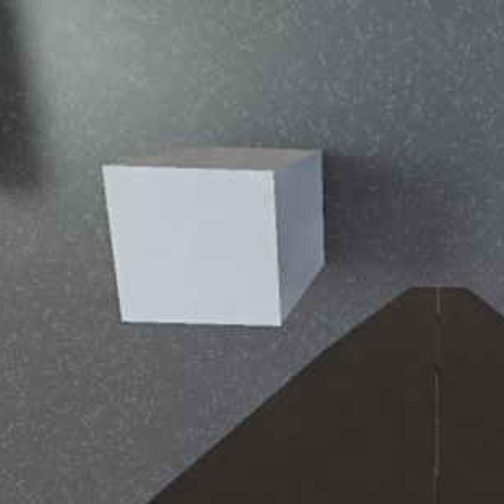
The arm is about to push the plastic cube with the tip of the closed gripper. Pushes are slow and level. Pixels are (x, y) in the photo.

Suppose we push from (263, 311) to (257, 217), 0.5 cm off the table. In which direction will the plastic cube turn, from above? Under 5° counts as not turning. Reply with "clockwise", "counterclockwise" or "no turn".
no turn
